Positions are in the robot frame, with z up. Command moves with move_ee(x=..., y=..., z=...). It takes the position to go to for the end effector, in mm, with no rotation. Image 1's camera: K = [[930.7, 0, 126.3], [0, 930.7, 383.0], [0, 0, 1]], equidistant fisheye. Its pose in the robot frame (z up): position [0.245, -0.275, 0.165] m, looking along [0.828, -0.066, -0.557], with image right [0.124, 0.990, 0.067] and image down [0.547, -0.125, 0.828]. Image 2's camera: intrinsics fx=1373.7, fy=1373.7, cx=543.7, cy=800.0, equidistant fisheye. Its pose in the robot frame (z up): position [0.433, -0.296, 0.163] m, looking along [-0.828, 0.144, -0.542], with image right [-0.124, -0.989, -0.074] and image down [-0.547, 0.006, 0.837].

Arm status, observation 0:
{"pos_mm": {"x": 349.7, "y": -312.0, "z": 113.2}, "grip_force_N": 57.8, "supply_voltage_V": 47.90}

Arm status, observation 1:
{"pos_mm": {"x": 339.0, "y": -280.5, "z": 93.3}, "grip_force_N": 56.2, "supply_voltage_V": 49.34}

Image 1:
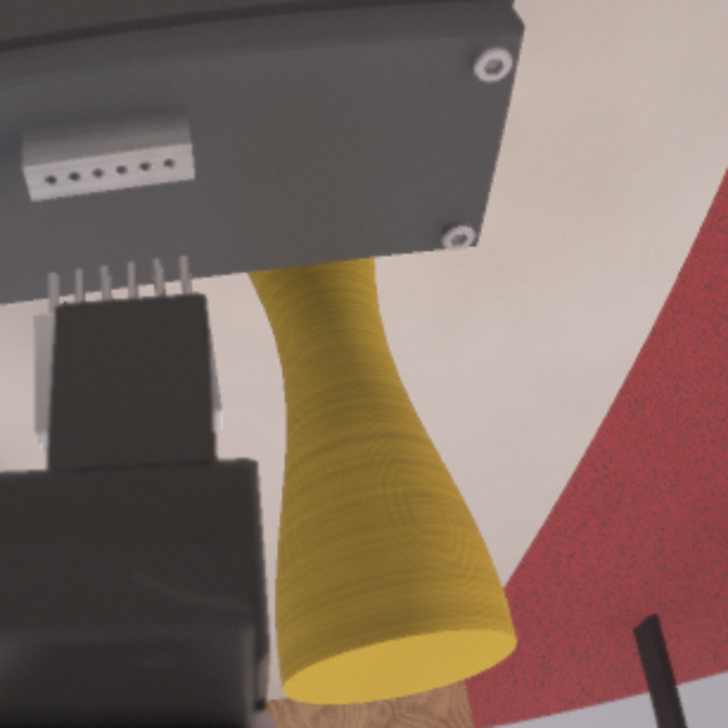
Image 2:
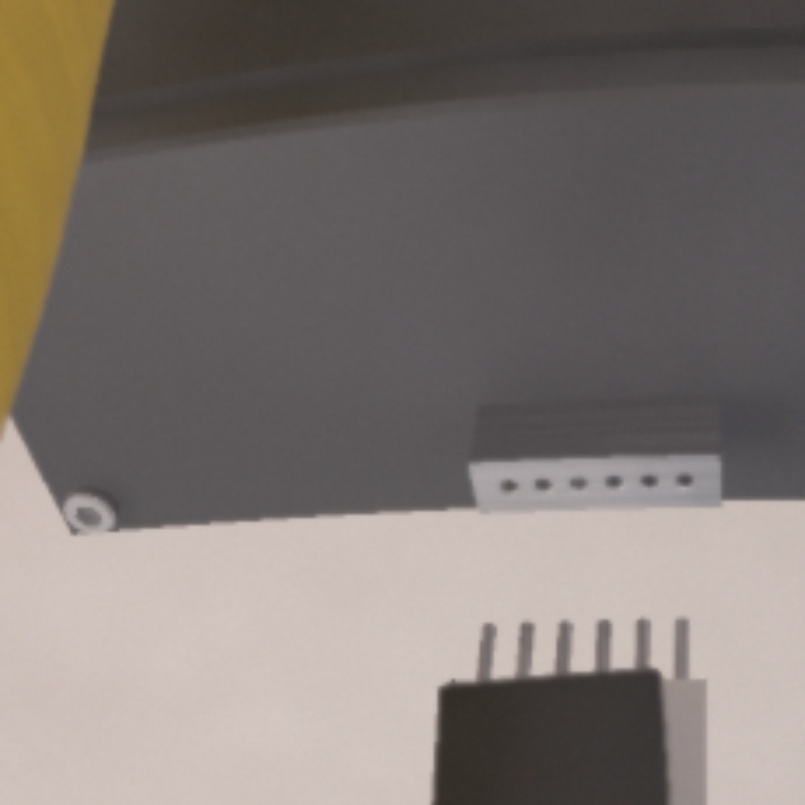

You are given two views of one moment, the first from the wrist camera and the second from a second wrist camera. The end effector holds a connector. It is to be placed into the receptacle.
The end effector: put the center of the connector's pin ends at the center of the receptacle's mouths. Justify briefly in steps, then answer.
Now at {"x": 339.0, "y": -280.5, "z": 93.3}
Move by {"x": -0.1, "y": -0.1, "z": -18.5}
x: 339.0 - 0.1 = 338.9
y: -280.5 - 0.1 = -280.6
z: 93.3 - 18.5 = 74.8
So: move_ee(x=338.9, y=-280.6, z=74.8)

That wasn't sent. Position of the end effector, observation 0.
{"x": 349.7, "y": -312.0, "z": 113.2}

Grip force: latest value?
56.2 N
